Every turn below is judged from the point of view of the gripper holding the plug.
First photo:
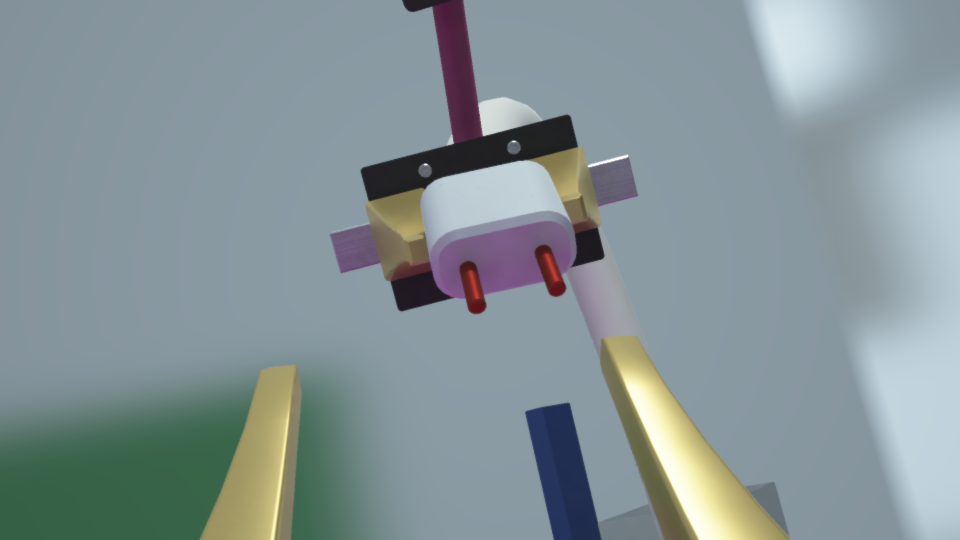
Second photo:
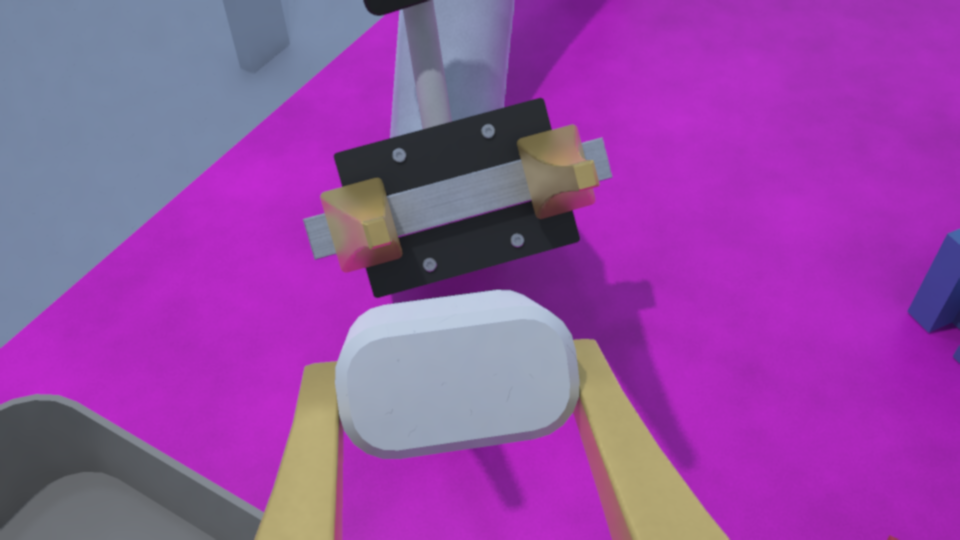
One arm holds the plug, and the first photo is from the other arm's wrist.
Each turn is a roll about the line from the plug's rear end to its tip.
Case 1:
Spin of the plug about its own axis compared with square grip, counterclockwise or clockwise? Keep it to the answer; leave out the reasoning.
Counterclockwise
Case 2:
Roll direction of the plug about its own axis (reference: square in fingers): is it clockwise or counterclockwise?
Counterclockwise
